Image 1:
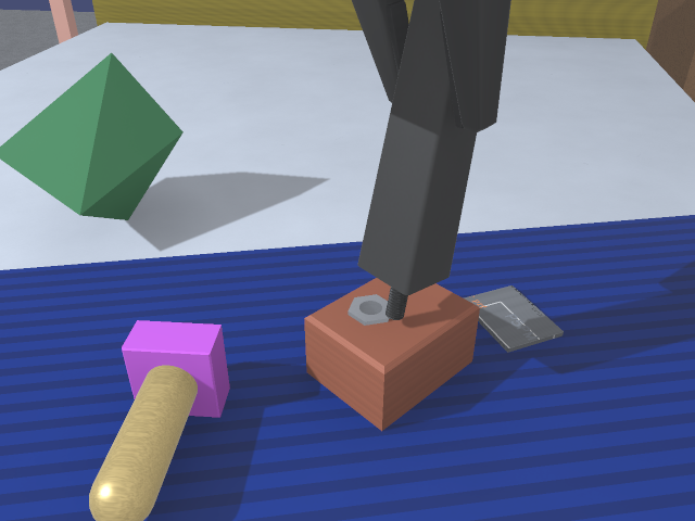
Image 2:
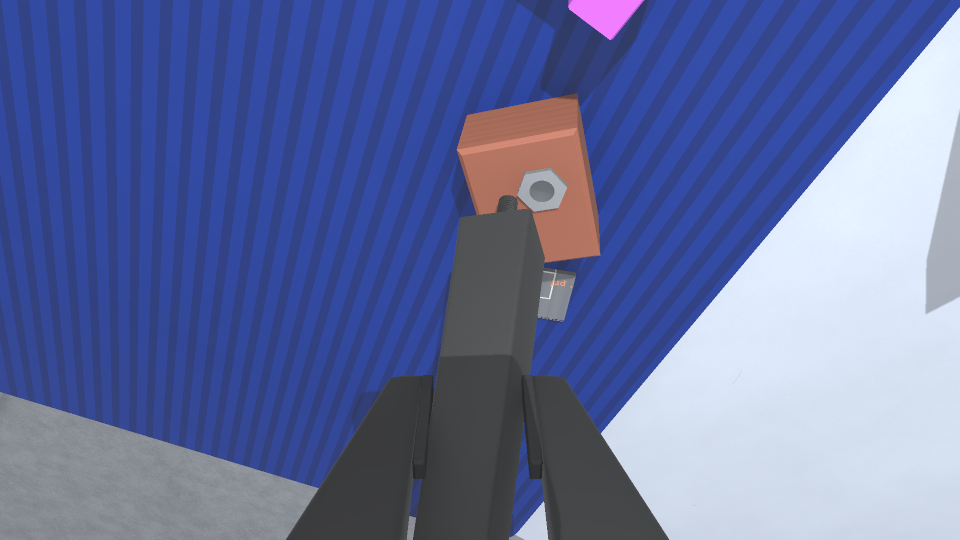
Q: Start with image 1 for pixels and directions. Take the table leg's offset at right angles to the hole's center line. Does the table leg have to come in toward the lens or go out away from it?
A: out
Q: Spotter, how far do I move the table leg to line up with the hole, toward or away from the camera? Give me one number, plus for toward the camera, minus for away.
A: -6.7 mm
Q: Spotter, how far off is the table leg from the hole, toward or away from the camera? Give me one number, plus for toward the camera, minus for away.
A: +6.7 mm
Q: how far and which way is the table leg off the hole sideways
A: 7.6 mm right
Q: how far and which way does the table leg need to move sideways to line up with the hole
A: 7.6 mm left
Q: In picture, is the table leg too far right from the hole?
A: Yes
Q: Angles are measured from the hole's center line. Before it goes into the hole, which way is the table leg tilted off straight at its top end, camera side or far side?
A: Far side
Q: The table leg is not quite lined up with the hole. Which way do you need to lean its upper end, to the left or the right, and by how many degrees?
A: To the left, 7°
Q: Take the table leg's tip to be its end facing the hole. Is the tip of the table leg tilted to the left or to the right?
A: The tip is tilted to the left.
